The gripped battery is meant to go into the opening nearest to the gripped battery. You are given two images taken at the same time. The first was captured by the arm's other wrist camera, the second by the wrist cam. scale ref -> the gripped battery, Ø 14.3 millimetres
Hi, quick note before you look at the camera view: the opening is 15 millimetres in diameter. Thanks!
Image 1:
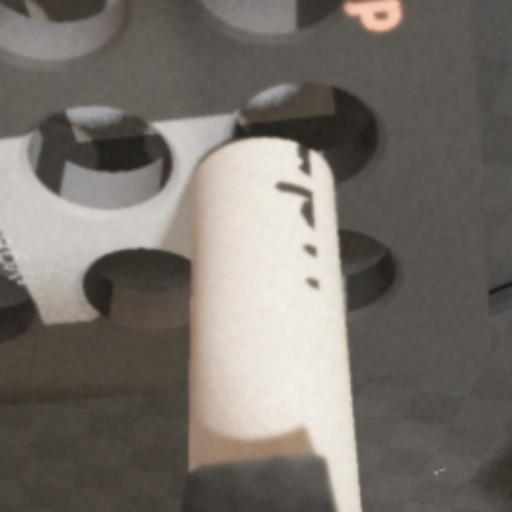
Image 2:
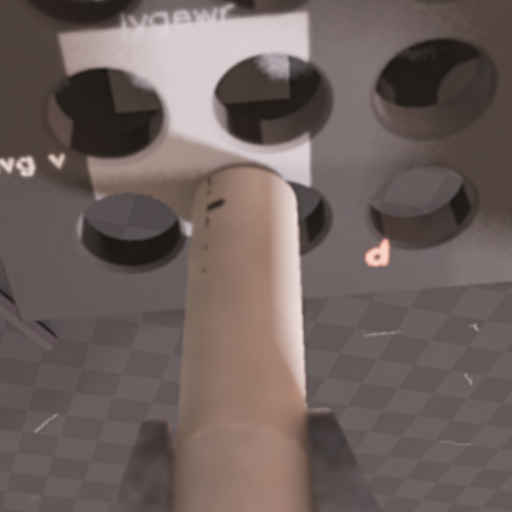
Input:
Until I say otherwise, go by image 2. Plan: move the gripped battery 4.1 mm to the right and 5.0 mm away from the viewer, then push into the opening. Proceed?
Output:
Not yet. Swing the gripped battery's rear end 4.1° to the right, pivoting on its tip. Then make that move, and guide it straight in.
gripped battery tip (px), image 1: (262, 183)
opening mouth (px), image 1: (304, 144)
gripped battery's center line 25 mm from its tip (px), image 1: (270, 396)
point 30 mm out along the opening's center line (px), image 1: (308, 396)
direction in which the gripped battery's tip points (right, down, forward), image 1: [-0.03, -0.75, 0.66]
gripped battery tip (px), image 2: (244, 203)
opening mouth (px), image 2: (275, 222)
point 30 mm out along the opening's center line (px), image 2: (297, 398)
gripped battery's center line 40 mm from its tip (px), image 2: (241, 466)
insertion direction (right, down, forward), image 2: [-0.05, -0.65, 0.76]
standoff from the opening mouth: 0.6 mm
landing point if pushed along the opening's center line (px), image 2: (244, 199)
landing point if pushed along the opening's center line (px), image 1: (262, 178)
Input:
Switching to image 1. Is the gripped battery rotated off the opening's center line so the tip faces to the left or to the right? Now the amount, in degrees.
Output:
left, 2.3°
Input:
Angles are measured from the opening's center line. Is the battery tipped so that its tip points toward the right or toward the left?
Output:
Its tip points toward the left.
